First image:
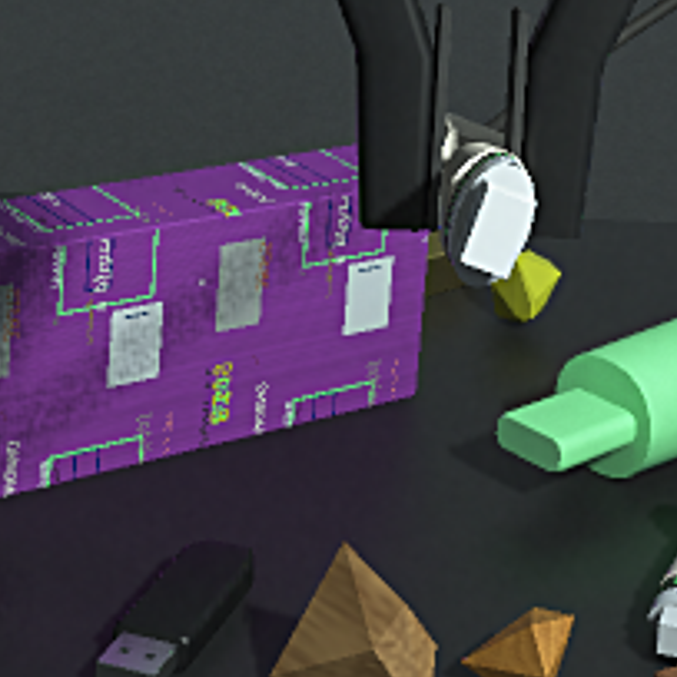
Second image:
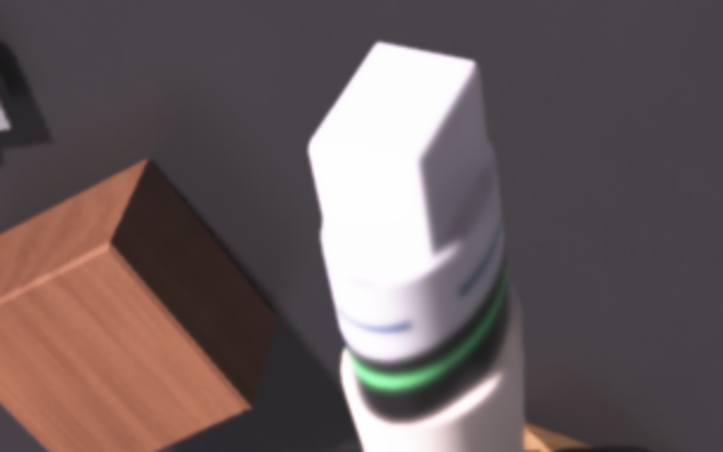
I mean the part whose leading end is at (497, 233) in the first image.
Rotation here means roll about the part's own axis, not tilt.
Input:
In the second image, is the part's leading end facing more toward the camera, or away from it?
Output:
Toward

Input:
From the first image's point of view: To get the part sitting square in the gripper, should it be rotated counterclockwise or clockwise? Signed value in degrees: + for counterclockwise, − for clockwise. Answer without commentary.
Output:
18.1

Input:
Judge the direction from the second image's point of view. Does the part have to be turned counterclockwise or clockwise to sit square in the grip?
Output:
Counterclockwise
